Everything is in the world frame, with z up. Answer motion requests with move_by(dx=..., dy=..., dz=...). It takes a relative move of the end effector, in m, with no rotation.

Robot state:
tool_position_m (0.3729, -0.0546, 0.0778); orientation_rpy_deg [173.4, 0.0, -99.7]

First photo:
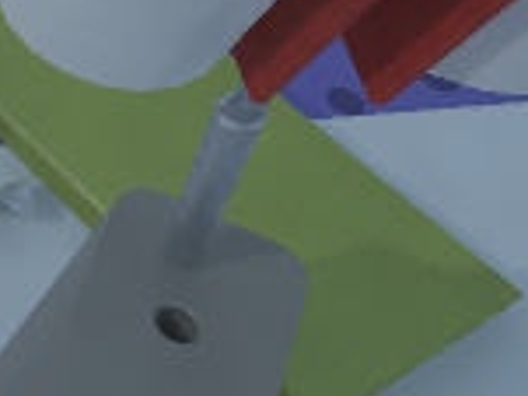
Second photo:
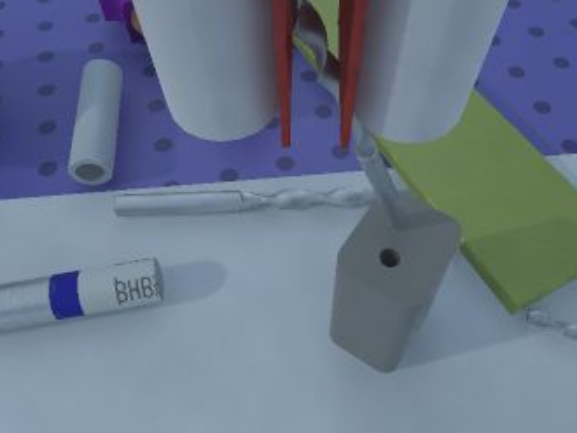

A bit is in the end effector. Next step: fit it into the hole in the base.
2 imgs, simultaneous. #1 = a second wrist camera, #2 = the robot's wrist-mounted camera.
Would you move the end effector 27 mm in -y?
move_by(dx=0.0000, dy=-0.0270, dz=0.0000)
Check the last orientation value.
[173.4, 0.0, -99.7]
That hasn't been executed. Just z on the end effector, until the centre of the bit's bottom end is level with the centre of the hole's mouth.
move_by(dx=0.0000, dy=0.0000, dz=-0.0006)
